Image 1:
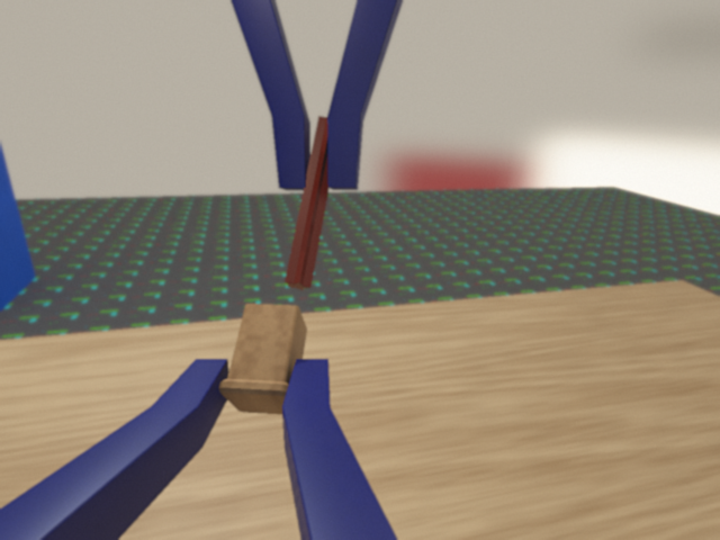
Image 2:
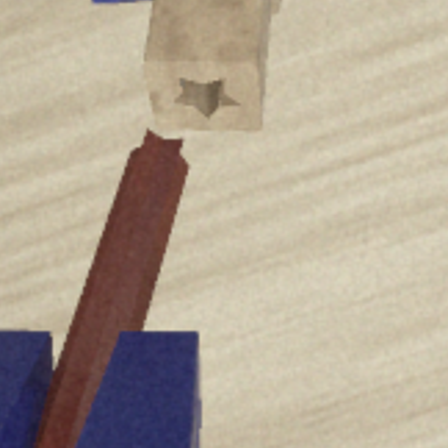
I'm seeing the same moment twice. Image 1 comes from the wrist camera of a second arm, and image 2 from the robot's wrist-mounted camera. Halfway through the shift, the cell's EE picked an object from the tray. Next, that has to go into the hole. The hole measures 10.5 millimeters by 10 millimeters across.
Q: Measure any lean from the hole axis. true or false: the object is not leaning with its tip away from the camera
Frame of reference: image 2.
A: false
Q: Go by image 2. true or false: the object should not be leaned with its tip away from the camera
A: true
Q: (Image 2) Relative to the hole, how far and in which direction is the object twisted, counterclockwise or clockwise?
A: It's twisted 13° clockwise.
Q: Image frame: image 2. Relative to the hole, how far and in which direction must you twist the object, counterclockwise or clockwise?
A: Twist it 13° counterclockwise.
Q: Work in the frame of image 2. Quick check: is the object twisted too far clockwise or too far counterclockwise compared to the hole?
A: clockwise
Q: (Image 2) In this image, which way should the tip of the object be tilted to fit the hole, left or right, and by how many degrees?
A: Left, 7 degrees
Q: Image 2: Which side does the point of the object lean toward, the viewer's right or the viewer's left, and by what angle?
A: The viewer's right, 7°
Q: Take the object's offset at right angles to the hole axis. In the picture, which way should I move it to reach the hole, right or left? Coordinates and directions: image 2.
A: right
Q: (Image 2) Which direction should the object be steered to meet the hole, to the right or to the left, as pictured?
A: It should be steered to the right.
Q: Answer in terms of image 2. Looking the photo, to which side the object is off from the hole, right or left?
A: Left
